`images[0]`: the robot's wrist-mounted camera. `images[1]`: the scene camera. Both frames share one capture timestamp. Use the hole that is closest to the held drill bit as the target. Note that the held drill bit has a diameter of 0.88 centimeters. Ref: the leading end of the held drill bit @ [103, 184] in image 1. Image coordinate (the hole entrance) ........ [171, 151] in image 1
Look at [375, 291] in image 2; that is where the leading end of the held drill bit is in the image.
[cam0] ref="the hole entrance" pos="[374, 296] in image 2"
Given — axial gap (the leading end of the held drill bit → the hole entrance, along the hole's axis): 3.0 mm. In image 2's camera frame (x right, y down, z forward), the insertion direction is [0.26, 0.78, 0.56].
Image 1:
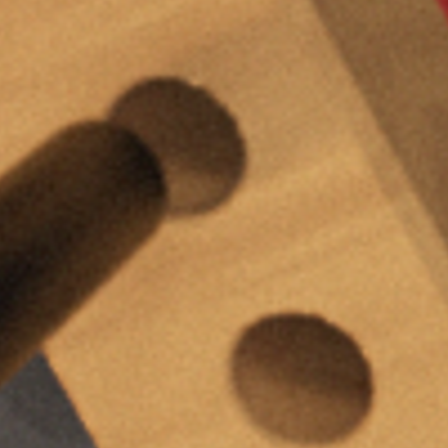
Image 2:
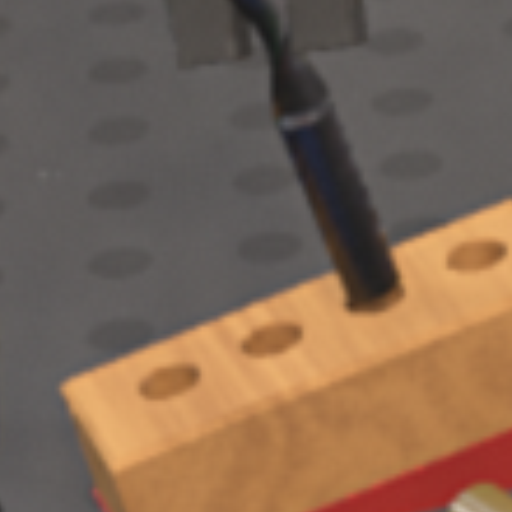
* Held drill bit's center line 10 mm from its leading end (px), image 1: [46, 235]
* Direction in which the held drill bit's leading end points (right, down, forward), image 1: [0.40, -0.23, 0.89]
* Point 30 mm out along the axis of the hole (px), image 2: [323, 122]
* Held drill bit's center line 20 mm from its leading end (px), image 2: [330, 177]
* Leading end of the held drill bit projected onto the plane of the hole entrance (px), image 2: [380, 307]
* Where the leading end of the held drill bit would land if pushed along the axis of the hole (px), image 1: [119, 167]
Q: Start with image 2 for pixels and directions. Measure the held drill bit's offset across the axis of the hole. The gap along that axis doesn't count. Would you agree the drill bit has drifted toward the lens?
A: Yes
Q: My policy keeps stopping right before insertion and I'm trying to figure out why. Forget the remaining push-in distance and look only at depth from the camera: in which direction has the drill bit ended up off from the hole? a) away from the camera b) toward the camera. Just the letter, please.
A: b
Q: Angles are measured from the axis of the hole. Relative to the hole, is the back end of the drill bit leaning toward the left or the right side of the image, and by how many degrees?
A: Toward the left side, 5 degrees
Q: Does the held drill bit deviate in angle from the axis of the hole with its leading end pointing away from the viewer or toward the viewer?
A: Toward
